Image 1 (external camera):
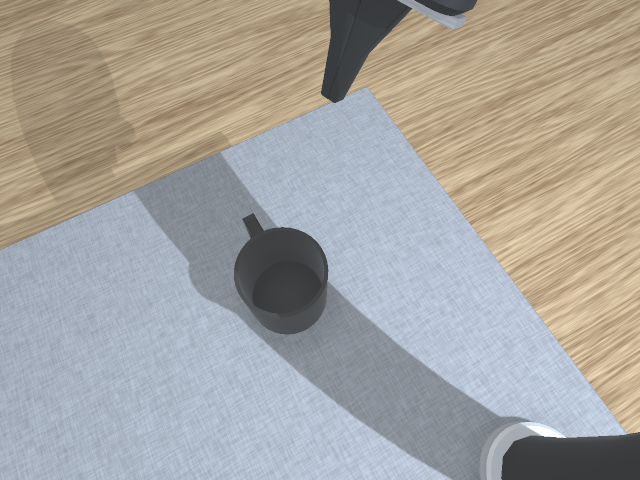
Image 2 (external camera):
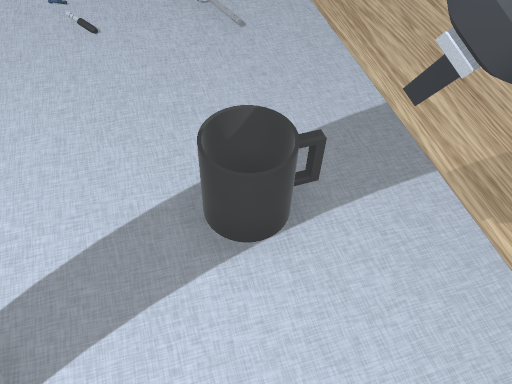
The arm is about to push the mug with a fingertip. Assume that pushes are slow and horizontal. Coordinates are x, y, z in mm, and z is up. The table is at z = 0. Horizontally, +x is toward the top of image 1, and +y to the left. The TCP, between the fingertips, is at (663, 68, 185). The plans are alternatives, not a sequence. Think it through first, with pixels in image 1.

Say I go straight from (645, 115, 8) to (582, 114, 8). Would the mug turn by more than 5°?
Center of mass: (282, 281)
Path: (285, 219) to (284, 273)
Looking along the push, its line passes 1 mm right of the center of mass.
That leaves almost no lever to turn it.
Answer: No.

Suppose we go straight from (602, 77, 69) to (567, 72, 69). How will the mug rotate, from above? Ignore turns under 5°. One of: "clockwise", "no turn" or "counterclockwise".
Center of mass: (282, 281)
Path: (319, 233) to (324, 268)
Looking along the push, its line passes 41 mm left of the center of mass.
Pushing on the left turns it clockwise.
Answer: clockwise

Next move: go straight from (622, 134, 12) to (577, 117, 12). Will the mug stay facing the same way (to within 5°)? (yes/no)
Center of mass: (282, 281)
Path: (267, 237) to (281, 276)
Looking along the push, its line passes 1 mm left of the center of mass.
That leaves almost no lever to turn it.
Answer: yes

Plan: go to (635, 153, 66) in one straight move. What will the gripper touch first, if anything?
Path of the gripper's tip: (331, 97) to (242, 204)
Height above the table: 185 mm to 66 mm
Nothing is in the way.
Answer: Nothing

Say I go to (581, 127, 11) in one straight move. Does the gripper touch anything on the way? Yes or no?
Path of the gripper's tip: (331, 97) to (272, 272)
Height above the table: 185 mm to 11 mm
After 136 mm, a finger hits the mug at (289, 235).
Answer: Yes
